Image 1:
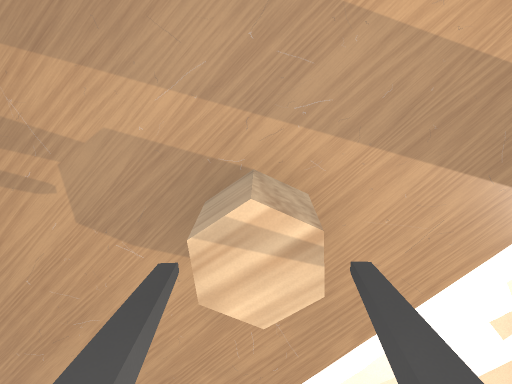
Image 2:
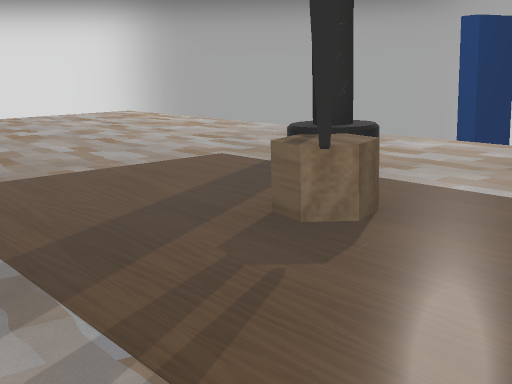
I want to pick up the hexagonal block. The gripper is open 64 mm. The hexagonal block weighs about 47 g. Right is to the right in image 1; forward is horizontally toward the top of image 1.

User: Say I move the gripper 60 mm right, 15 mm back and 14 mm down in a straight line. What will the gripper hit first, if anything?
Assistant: The hexagonal block
